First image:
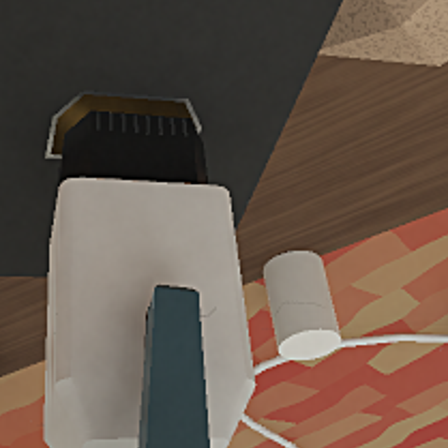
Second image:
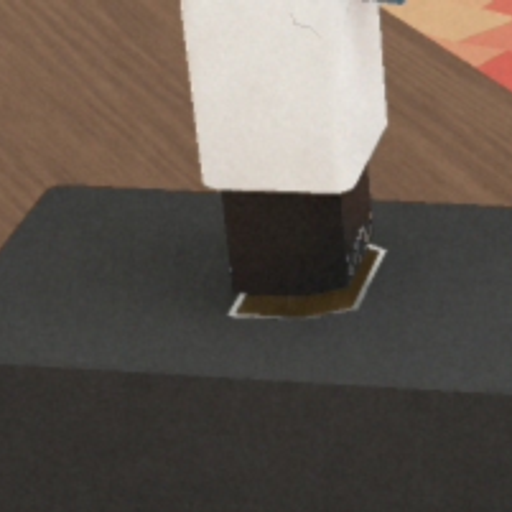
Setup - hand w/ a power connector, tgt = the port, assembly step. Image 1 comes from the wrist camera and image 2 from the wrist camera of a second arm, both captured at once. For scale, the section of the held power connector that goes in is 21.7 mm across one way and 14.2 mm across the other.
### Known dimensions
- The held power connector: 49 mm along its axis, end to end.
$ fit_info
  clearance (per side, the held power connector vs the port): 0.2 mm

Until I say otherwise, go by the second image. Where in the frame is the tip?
[307, 260]
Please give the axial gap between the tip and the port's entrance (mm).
2.8
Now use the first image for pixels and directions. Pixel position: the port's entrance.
[126, 129]
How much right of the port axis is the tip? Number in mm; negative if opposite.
0.9
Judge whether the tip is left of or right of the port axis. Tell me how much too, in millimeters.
0.9 mm right
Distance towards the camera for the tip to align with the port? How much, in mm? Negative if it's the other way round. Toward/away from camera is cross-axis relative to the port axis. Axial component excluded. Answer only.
0.3
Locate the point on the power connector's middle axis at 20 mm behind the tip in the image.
[139, 251]
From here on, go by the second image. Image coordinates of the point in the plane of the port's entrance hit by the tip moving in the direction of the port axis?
[310, 279]
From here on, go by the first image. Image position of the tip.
[133, 143]
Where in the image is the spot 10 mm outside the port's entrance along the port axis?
[131, 179]
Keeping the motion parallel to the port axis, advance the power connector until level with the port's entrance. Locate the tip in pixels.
[132, 129]
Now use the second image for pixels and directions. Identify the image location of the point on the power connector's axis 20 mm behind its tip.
[293, 112]
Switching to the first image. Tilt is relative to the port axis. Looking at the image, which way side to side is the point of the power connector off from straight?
Right
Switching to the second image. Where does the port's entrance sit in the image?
[312, 276]
